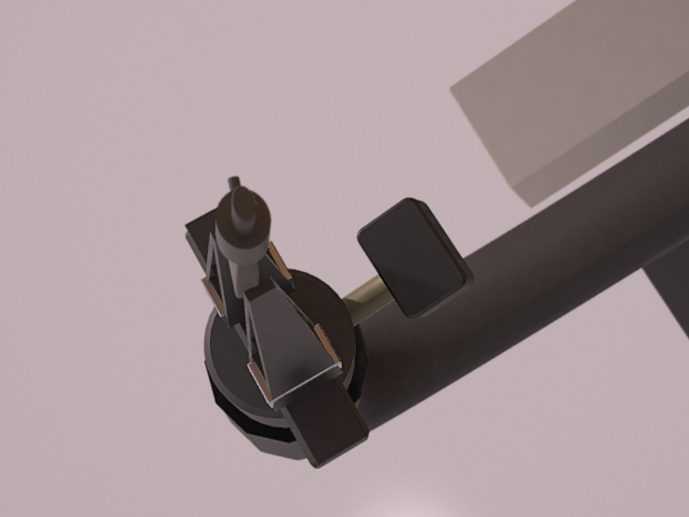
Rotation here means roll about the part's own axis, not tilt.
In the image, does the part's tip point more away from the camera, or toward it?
Toward

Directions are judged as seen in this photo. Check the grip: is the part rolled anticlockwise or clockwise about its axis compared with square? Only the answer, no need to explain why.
Clockwise
